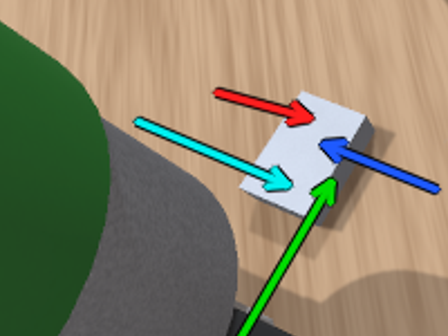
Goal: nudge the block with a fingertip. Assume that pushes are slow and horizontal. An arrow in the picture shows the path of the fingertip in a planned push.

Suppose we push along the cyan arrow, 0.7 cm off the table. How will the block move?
It slides, and turns counterclockwise by about 20° (seen from above).
